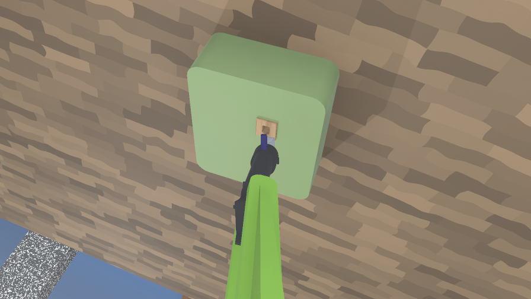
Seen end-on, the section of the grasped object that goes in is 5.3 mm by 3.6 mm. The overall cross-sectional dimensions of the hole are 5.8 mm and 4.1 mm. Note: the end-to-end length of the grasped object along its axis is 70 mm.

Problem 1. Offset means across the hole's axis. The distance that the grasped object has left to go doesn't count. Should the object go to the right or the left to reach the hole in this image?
The left
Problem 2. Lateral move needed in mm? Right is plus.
-4.8 mm
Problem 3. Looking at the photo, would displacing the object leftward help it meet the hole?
Yes
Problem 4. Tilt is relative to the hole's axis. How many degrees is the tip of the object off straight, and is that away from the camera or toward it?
27°, away from the camera
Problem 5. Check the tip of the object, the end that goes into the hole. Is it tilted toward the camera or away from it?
Away from it
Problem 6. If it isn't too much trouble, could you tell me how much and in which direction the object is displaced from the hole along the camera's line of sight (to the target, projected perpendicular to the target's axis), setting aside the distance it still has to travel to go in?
9.2 mm toward the camera
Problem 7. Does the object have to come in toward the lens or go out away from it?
out
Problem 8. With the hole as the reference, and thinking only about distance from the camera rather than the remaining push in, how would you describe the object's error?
Closer to the camera than the target
